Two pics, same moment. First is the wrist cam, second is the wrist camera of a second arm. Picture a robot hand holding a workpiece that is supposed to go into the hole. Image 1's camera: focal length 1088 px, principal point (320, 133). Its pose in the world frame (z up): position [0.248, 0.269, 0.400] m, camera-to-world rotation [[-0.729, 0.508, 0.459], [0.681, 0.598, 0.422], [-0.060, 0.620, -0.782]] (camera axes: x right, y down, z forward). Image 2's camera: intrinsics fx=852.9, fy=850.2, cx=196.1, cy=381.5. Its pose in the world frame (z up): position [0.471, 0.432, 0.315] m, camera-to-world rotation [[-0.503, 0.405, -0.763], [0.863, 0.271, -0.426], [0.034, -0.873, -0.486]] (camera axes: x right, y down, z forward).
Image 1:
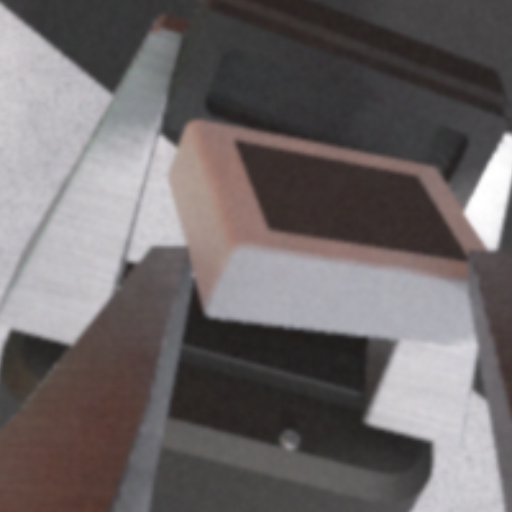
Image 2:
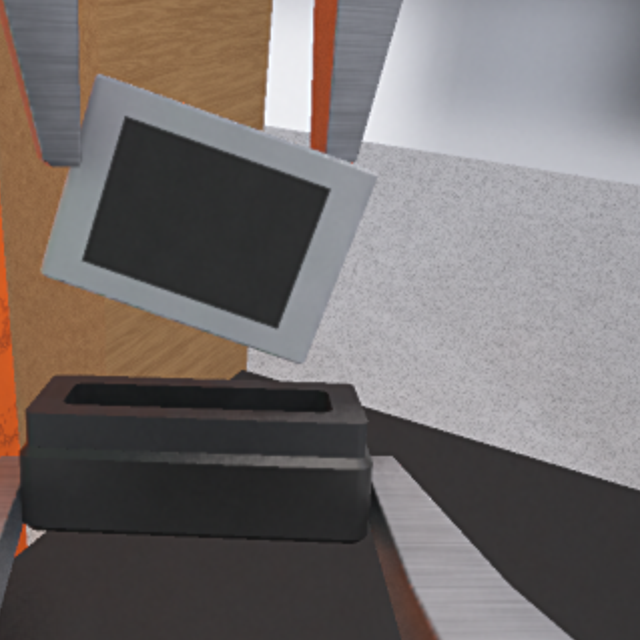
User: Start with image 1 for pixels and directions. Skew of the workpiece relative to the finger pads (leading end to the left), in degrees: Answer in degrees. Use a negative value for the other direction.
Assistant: +17
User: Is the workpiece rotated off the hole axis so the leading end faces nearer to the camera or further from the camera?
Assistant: Nearer
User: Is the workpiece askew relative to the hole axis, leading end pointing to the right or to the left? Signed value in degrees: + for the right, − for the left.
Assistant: -17
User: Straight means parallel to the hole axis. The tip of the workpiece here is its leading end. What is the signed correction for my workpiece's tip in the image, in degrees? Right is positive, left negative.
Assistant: 17°
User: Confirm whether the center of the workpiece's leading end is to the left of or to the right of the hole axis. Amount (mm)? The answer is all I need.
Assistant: Left, 5.5 mm
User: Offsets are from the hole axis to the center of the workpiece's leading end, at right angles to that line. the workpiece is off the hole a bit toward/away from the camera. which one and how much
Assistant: away, 2.1 mm
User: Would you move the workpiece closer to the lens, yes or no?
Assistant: Yes
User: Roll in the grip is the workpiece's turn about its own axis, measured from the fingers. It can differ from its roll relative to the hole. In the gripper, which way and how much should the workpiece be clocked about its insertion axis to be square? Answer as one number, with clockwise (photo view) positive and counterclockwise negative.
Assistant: -22°
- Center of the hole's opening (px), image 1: (337, 124)
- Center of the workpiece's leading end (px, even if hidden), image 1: (307, 174)
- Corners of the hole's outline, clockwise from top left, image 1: (225, 45), (473, 136), (442, 197), (200, 111)
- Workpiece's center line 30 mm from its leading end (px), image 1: (356, 277)
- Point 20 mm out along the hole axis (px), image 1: (337, 171)
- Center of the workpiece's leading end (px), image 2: (174, 312)
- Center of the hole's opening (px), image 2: (198, 397)
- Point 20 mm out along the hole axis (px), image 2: (199, 297)
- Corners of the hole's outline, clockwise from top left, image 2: (76, 382), (327, 390), (333, 413), (60, 404)
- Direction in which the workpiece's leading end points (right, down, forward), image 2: [-0.32, 0.90, 0.29]
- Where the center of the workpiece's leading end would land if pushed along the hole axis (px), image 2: (174, 402)
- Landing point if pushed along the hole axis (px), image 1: (309, 132)
